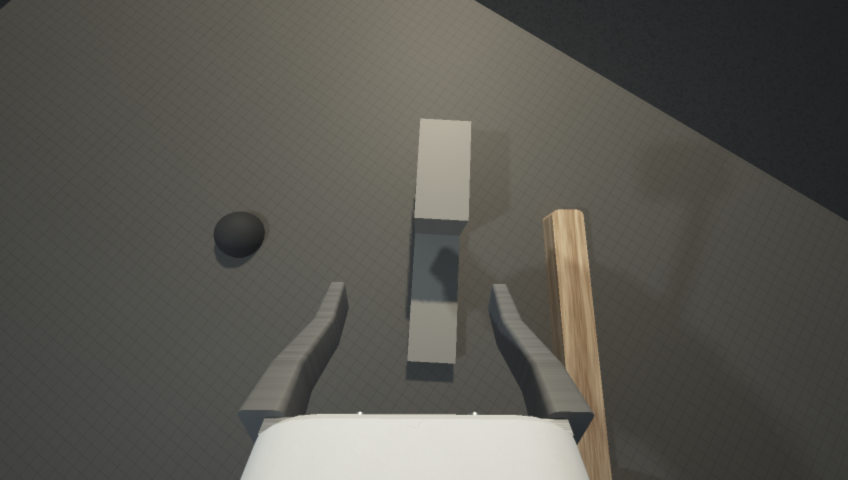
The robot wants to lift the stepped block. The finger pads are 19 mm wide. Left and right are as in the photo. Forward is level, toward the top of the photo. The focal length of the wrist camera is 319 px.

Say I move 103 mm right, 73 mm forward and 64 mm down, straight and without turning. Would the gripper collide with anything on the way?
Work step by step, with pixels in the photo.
Path of the gripper's tip: (418, 296) to (554, 201)
Height above the table: 91 mm to 27 mm
After 84 mm, a finger hits the stepped block at (456, 220).
Answer: Yes.

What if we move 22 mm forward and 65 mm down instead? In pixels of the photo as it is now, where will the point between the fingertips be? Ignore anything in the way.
(418, 268)

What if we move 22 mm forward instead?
(418, 255)

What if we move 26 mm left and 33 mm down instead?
(375, 298)

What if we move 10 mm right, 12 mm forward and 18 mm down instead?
(435, 275)
